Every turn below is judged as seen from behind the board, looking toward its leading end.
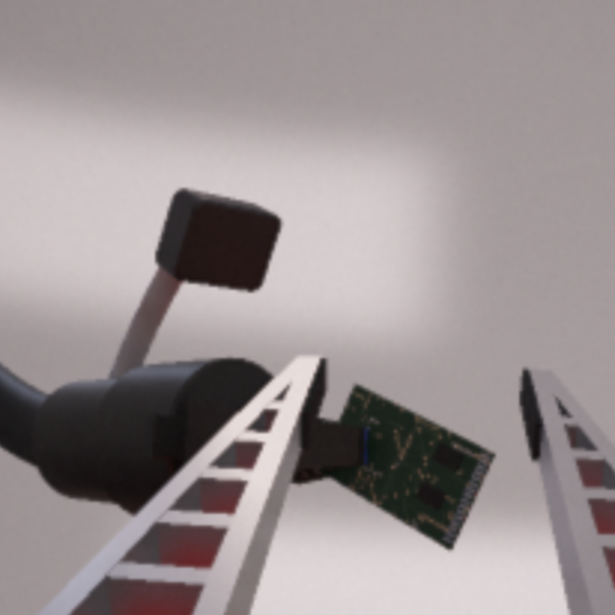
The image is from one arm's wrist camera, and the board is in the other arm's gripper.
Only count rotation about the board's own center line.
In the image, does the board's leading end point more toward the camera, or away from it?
toward
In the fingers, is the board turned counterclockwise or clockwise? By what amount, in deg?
counterclockwise, 7°
